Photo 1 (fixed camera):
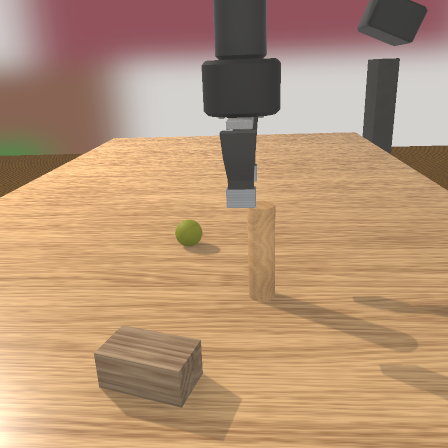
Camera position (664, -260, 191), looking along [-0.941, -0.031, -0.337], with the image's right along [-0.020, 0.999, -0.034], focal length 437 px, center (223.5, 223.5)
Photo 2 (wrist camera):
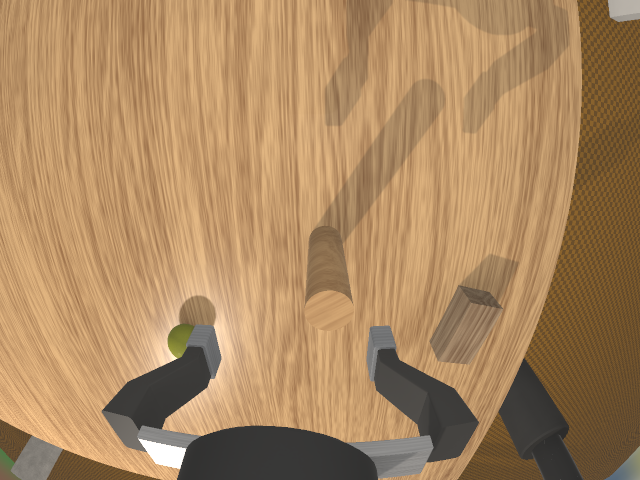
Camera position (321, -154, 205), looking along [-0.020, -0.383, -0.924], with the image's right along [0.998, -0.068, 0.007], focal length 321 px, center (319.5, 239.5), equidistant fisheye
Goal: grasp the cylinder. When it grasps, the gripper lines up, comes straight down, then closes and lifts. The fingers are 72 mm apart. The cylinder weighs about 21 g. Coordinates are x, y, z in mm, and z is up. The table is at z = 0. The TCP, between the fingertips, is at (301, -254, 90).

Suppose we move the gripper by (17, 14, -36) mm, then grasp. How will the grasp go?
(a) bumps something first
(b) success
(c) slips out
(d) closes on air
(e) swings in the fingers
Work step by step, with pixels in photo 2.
Open fingertips: (259, 281) and (390, 279)
Their height above the table: 54 mm
Way in: clear.
The fingers overlap it by 29 mm from their tips.
Width at the pads: 22 mm
Once gripped, the pads press on it head-on.
Weight: about 21 g
Center of mass: (326, 269), 1 mm horizontally from the middle of where it's gripped
The pads can hold that.
Answer: b
